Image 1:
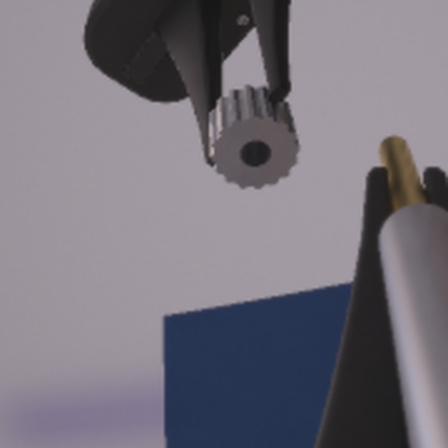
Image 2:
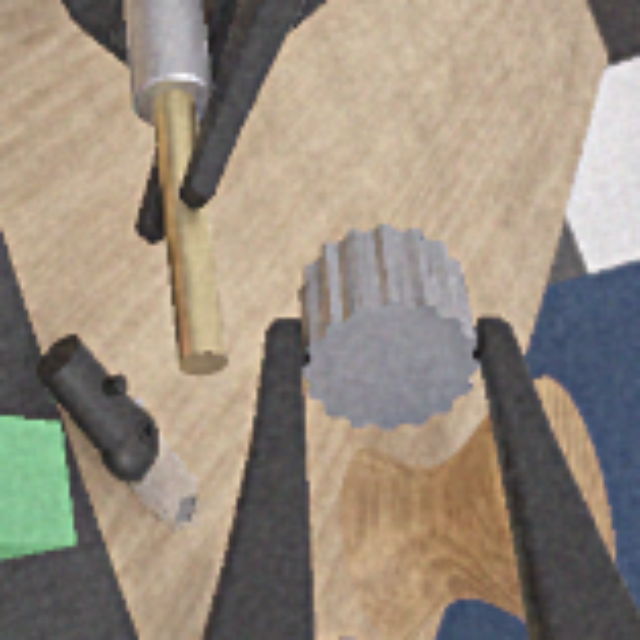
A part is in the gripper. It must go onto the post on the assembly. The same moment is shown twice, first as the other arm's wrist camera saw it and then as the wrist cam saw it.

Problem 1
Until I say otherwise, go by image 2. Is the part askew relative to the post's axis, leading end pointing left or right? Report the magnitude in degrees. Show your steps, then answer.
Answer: Leading end at x=381, y=290
10 mm back along its center line: x=388, y=343
If it were straight, that would be at x=395, y=358
The difference has a component of 6.6 px left
At about 8.11 px/mm, that's 6.6 / 8.11 = 0.8 mm
Its back end leans asin(0.8 / 10) = 5° that way, so its leading end points right
Answer: Right, 5 degrees
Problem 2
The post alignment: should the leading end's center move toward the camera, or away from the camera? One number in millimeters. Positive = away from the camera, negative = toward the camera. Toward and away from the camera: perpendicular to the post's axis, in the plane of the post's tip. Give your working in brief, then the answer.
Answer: Image 2: leading end at x=381, y=290, post at x=203, y=363
Image 1: leading end at x=255, y=153, post at x=394, y=150
Let g be the gap along the axis, d the offset away from image 2's camera, and s the offset to the right in image 2
s ≈ 25.4 mm
In image 2 it looks -6.6 mm out along the axis: 0.88 g + 0.48 d - 0.04 s = -6.6
In image 1 it looks 8.4 mm out along the axis: 0.32 g - 0.85 d - 0.41 s = 8.4
Solving: g = 4.8 mm, d = -20.3 mm
Answer: +20.3
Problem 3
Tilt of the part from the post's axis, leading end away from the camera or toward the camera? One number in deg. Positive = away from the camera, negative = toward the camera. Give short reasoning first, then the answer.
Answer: If it were straight, the part would be seen about 59° from end-on
It's seen about 41° from end-on
Its back end leans 59 - 41 = 18° toward the camera, so its leading end points away from the camera
Answer: +18
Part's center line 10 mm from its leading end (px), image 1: x=252, y=131
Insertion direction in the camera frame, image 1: [0.00, 0.30, -0.95]
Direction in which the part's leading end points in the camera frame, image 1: [0.15, 0.56, -0.82]
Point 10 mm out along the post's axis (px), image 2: x=210, y=425
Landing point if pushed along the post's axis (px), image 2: x=375, y=259
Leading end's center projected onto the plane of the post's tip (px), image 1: x=253, y=160
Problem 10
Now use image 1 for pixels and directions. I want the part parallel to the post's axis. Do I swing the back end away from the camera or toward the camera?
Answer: Away
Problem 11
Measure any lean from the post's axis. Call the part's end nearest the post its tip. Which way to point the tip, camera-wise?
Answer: Toward the camera.
